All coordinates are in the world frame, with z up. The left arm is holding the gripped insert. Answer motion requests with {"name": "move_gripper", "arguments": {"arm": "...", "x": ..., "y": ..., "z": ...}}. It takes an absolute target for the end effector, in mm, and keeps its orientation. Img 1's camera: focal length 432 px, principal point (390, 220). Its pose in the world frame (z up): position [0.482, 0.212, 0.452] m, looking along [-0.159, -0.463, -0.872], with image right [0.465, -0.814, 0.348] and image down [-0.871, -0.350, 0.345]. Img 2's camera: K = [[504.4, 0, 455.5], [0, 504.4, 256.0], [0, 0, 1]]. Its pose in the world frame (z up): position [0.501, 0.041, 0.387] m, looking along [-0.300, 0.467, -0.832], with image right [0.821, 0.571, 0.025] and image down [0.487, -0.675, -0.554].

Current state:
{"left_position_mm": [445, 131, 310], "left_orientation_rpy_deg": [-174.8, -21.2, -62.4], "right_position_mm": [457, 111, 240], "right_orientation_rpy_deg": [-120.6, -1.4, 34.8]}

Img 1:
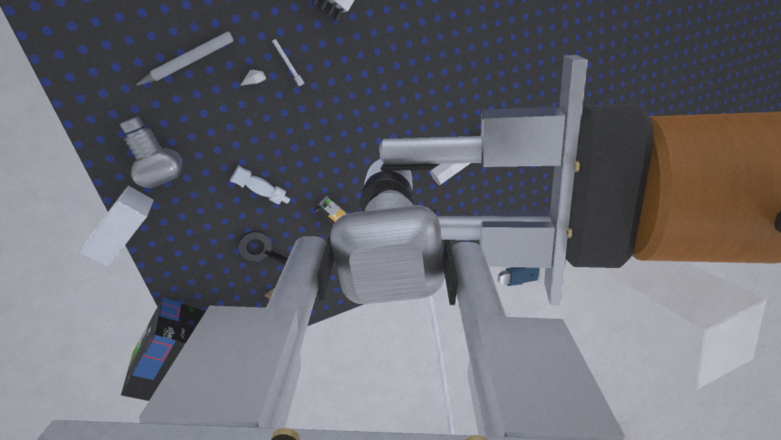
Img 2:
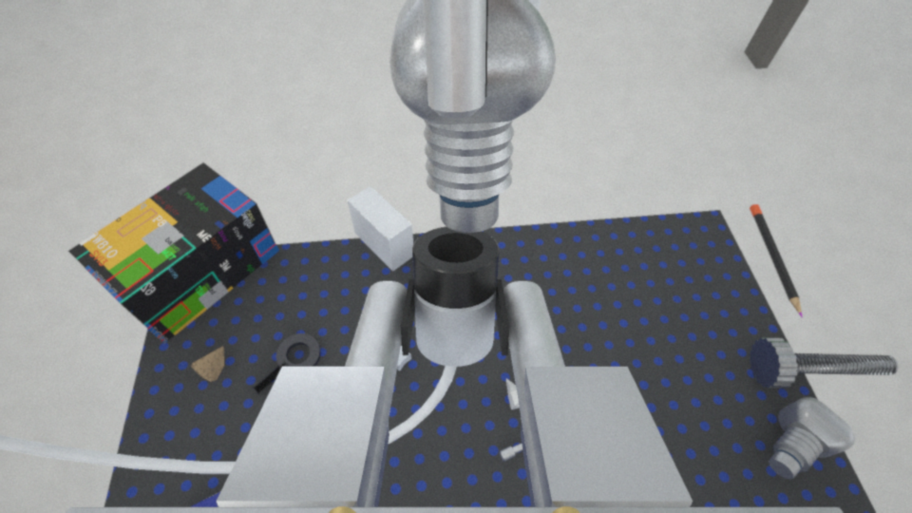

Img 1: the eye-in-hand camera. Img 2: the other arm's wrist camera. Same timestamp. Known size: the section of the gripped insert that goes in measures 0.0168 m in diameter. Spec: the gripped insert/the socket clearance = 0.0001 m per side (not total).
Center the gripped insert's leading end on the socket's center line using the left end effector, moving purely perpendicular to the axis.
{"name": "move_gripper", "arguments": {"arm": "left", "x": 440, "y": 131, "z": 309}}

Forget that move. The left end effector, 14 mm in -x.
{"name": "move_gripper", "arguments": {"arm": "left", "x": 431, "y": 131, "z": 310}}
